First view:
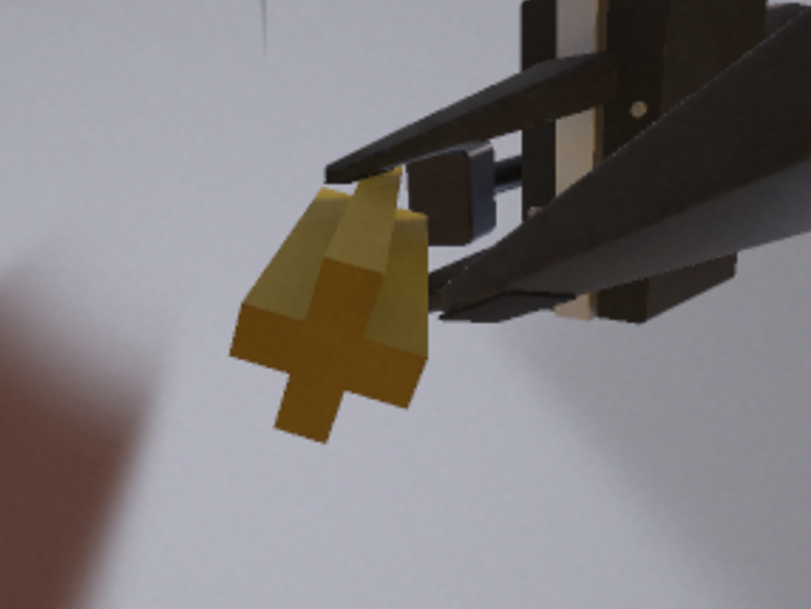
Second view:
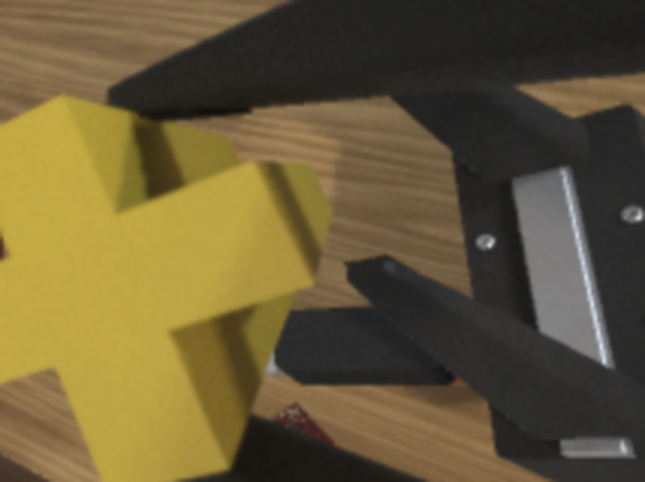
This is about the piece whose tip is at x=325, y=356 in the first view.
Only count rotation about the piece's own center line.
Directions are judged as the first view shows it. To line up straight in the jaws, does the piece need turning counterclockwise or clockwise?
Counterclockwise

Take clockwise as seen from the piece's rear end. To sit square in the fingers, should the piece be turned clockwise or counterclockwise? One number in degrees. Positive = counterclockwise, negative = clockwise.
-24

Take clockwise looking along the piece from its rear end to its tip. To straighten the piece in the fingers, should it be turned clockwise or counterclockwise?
Clockwise
